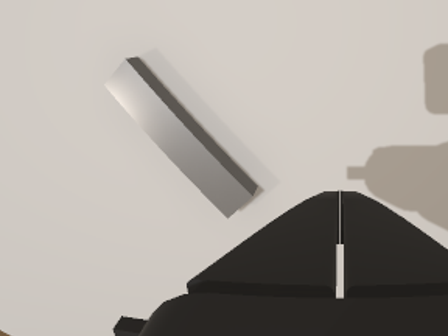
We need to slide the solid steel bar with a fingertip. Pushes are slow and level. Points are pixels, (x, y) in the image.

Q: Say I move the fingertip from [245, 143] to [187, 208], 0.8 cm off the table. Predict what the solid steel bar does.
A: It slides, and turns clockwise by about 45° (seen from above).
